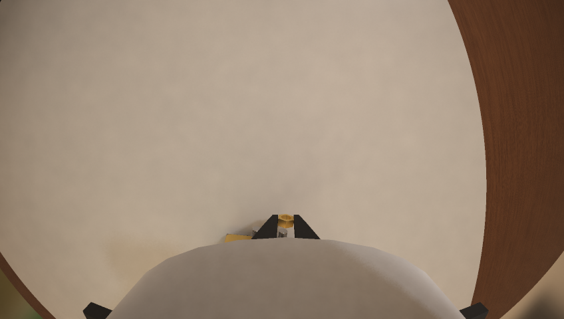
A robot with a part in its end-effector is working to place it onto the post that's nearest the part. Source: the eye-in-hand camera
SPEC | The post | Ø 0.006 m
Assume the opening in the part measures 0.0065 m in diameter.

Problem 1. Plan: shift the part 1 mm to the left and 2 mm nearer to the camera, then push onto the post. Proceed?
No. That move goes the wrong way. Tilt the part's tail end 7° nearer to the camera, pivoting on its leading end. Shift the part 1 mm to the left and 2 mm further from the camera. Then guide it straight on.

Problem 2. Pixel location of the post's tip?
(283, 230)

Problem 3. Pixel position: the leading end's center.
(285, 224)

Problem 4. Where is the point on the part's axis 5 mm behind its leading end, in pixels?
(286, 217)

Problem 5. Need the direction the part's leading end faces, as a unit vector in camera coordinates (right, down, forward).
[-0.12, 0.97, 0.20]

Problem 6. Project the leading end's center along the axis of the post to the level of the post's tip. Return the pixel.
(284, 232)

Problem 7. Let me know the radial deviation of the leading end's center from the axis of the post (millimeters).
2
